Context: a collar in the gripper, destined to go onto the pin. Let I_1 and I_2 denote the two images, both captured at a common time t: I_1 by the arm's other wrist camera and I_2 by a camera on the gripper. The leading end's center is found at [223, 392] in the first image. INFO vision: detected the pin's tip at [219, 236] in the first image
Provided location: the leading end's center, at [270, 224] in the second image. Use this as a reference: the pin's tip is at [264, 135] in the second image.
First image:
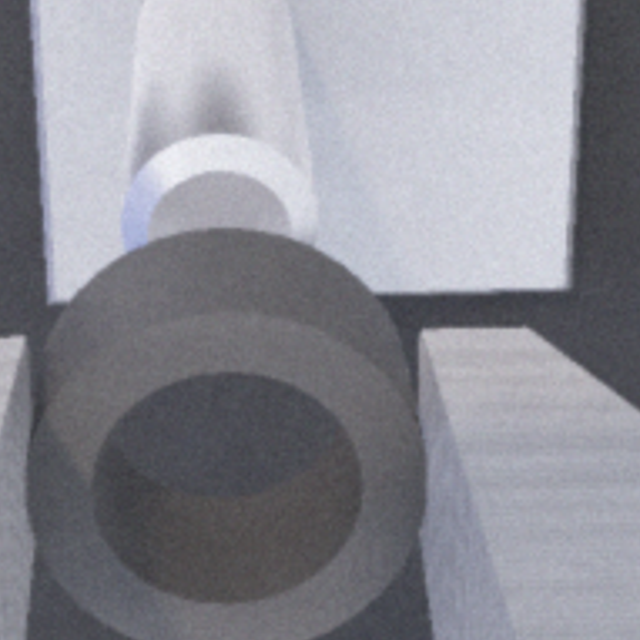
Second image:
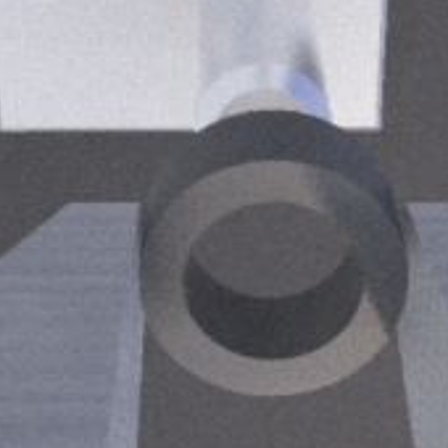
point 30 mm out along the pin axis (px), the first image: [225, 458]
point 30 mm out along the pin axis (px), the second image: [273, 273]
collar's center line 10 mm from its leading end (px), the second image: [272, 276]
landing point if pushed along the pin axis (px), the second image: [264, 131]
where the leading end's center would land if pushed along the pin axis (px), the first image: [220, 243]

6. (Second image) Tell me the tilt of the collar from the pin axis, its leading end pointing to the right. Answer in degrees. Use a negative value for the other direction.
0

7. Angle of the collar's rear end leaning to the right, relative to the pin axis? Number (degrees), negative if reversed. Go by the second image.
0

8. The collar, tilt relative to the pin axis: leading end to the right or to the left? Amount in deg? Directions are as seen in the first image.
0 degrees
